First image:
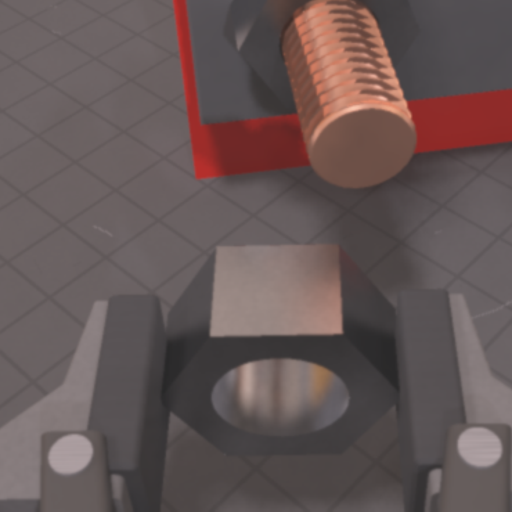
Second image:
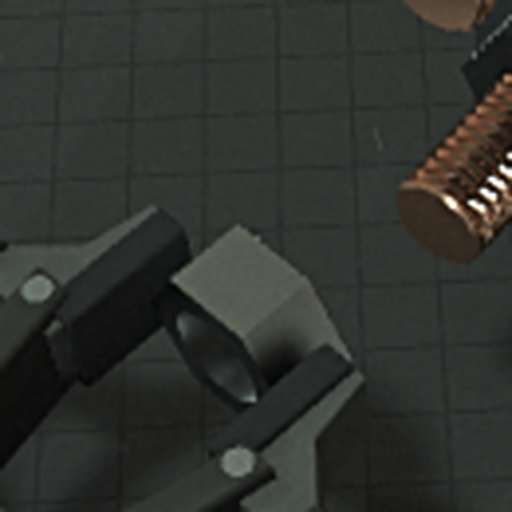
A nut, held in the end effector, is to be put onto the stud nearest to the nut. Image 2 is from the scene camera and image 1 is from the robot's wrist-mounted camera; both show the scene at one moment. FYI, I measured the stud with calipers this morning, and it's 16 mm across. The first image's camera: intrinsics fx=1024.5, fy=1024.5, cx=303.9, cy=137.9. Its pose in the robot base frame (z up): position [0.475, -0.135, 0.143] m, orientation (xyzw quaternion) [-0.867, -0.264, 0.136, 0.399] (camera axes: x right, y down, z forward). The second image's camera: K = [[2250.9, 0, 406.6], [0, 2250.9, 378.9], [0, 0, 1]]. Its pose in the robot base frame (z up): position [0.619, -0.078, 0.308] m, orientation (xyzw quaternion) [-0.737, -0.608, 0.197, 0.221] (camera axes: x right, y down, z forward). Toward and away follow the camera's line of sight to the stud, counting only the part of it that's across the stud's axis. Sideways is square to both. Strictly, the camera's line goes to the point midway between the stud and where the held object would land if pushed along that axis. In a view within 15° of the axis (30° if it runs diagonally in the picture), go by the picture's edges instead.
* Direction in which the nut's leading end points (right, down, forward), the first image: [-0.01, -0.68, 0.74]
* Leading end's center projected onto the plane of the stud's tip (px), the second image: x=358, y=220
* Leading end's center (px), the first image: x=281, y=309
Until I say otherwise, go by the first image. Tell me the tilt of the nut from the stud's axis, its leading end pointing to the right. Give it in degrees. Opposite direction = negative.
9
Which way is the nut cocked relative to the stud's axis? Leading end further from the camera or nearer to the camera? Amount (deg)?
Nearer, 1 degree
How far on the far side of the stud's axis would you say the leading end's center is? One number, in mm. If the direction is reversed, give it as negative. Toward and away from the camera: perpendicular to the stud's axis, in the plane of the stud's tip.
7
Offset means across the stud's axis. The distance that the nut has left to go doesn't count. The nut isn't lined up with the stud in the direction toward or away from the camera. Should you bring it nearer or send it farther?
Nearer
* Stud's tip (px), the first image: x=363, y=149
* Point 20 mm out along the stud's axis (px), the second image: x=353, y=315
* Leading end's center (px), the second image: x=283, y=301
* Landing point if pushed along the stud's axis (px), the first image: x=264, y=210
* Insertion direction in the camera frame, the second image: [0.59, -0.67, 0.45]
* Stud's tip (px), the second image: x=435, y=225
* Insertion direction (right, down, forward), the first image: [-0.15, -0.63, 0.76]
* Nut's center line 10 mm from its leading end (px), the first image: x=280, y=374
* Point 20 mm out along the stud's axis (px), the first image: x=394, y=252
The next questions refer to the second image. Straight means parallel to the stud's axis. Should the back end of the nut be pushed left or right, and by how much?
Right, 6°
